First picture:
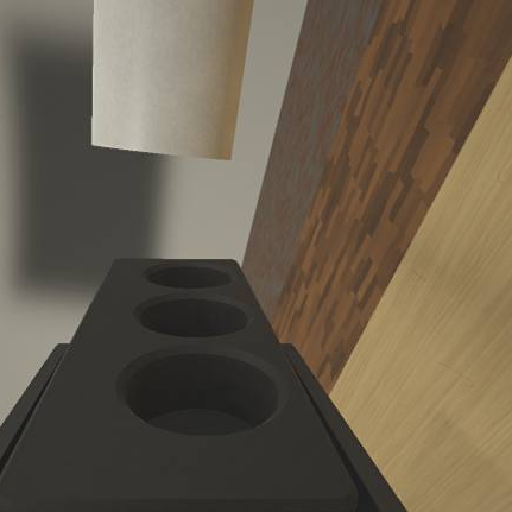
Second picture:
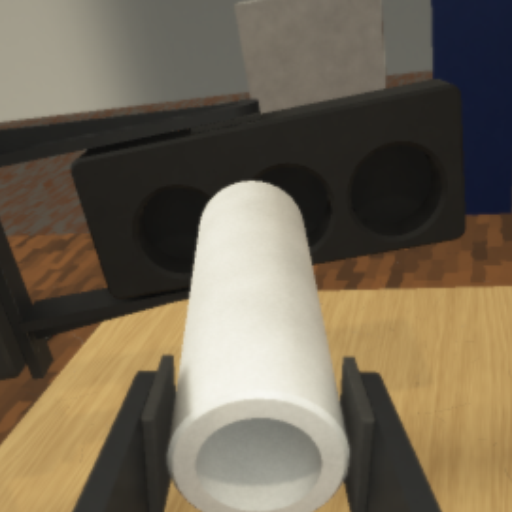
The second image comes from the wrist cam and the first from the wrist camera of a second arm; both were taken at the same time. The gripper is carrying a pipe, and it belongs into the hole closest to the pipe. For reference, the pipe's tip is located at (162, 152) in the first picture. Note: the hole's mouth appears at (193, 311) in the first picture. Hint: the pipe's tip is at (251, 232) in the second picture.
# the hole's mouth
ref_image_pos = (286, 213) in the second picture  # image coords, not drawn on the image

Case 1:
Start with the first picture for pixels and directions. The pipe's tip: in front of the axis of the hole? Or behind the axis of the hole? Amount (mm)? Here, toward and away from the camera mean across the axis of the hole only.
In front, 12 mm

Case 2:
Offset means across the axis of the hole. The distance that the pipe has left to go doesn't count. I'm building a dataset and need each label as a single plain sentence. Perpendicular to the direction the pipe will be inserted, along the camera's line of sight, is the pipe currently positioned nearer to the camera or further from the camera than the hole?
It is positioned nearer to the camera.

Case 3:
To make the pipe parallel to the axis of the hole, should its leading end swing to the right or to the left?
Right

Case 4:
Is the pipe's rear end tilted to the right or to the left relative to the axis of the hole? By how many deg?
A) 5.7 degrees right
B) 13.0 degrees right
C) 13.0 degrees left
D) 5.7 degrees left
A

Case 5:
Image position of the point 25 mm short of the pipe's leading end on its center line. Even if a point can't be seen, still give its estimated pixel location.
(172, 30)

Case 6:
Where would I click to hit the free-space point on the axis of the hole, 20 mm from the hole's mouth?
(195, 250)

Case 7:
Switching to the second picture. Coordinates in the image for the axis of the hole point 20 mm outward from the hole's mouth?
(288, 228)

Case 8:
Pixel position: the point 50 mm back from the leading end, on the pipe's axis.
(253, 305)

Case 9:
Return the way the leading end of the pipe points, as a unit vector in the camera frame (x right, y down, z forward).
[-0.01, -0.56, 0.83]

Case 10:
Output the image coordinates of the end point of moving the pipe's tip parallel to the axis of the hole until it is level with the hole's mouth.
(253, 196)

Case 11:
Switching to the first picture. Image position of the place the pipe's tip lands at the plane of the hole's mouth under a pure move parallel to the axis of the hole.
(164, 326)

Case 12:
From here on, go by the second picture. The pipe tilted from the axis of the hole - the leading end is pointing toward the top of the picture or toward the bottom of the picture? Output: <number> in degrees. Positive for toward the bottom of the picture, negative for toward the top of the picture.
-5.5

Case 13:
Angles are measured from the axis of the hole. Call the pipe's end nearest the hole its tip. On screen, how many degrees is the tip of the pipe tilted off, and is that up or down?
5.5°, up
